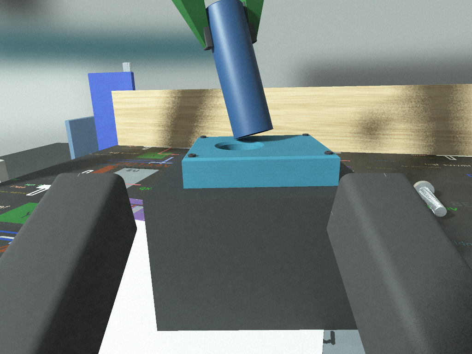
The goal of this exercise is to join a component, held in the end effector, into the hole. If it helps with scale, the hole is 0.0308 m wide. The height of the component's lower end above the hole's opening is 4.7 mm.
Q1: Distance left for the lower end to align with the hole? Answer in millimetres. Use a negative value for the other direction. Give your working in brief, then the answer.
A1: Lower end at [253, 134], hole at [239, 145]
Gap along the axis ≈ 4.7 mm
Pushed straight in, it lands at [253, 140]
Its miss has a component of 14.4 px right
Scale that way ≈ 1.38 px/mm
Offset = 14.4 / 1.38 = 10.4 mm
So: 10.4
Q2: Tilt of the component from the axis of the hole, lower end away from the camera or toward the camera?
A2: toward
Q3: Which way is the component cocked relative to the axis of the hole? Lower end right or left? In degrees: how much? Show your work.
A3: Lower end at [253, 134]
50 mm back along its center line: [237, 67]
If it were straight, that would be at [253, 63]
The difference has a component of 16.3 px left
At about 1.39 px/mm, that's 16.3 / 1.39 = 11.7 mm
Its back end leans asin(11.7 / 50) = 14° that way, so its lower end points right
So: 14° right
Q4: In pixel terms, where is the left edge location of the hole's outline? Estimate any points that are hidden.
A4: [217, 145]
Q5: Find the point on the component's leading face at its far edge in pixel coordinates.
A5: [254, 134]
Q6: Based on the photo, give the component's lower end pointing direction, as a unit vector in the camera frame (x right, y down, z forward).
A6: [0.25, 0.97, 0.08]
